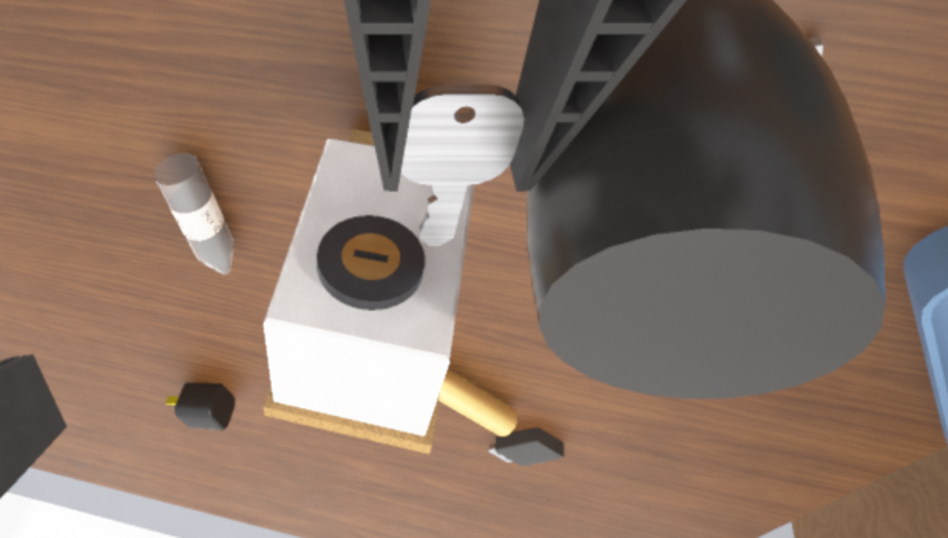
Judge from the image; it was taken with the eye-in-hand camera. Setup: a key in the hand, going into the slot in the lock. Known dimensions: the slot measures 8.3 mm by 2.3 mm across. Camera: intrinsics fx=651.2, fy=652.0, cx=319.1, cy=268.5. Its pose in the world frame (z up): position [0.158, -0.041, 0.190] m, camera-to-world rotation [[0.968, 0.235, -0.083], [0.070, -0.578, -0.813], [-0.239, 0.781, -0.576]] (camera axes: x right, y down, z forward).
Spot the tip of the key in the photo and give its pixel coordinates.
[433, 242]
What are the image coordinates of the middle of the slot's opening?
[370, 256]
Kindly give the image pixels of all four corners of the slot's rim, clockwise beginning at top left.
[354, 249], [388, 255], [387, 263], [352, 256]
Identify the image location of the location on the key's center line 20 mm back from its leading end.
[447, 181]
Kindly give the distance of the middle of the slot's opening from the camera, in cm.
15.6 cm
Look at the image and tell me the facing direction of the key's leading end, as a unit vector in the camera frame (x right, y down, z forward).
[0.00, 0.59, 0.80]
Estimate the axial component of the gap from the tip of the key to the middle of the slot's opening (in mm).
6.3
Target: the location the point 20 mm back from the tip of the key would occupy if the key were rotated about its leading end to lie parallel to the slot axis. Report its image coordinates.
[447, 181]
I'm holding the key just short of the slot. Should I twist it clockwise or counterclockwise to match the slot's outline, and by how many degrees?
Clockwise, 14 degrees.
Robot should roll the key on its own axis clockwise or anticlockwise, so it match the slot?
clockwise
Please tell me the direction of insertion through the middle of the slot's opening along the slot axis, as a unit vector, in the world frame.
[0.07, -1.00, 0.00]
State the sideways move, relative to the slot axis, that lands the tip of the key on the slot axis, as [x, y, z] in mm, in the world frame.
[-13.8, -1.0, 2.4]
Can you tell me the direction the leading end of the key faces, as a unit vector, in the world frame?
[0.07, -1.00, 0.00]
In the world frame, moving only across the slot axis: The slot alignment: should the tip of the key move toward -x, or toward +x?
-x
